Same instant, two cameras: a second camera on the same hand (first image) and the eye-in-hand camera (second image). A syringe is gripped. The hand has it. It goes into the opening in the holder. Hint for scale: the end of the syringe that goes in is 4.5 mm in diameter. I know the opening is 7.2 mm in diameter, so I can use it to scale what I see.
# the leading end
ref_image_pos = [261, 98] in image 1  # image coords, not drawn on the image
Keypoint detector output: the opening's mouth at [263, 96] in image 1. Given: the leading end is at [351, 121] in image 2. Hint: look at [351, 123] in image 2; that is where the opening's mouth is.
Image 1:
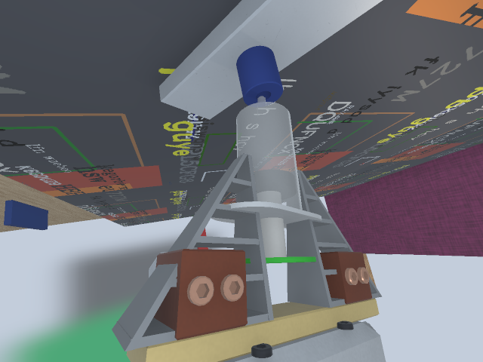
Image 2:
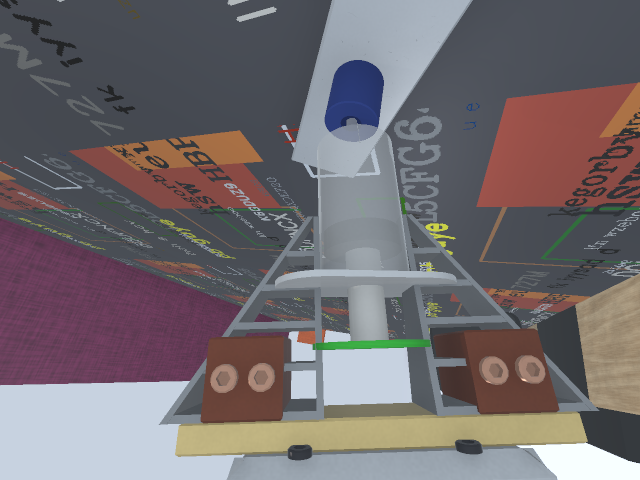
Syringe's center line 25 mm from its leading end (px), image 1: [264, 145]
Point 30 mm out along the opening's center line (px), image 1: [277, 156]
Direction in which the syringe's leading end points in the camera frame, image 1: [-0.03, -0.93, 0.36]
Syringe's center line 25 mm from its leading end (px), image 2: [356, 185]
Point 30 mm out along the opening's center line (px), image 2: [337, 199]
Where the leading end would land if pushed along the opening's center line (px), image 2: [351, 120]
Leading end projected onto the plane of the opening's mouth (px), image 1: [261, 97]
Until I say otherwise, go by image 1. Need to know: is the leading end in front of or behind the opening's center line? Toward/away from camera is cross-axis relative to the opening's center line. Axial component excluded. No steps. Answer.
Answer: Behind
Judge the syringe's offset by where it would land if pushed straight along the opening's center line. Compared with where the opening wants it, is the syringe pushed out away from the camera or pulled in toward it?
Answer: Pushed out
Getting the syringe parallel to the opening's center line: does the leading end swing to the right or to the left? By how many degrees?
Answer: 7° left
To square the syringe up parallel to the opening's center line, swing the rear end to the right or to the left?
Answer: Right
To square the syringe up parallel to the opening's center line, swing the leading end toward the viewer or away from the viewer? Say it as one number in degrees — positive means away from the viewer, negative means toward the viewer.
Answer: -9
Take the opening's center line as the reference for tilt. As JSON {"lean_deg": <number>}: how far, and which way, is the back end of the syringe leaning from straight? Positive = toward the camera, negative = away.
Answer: {"lean_deg": 9}
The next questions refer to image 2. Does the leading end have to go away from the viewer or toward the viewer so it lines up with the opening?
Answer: Away
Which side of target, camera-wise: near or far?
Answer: Near.
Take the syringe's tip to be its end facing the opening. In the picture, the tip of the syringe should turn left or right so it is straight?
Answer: right
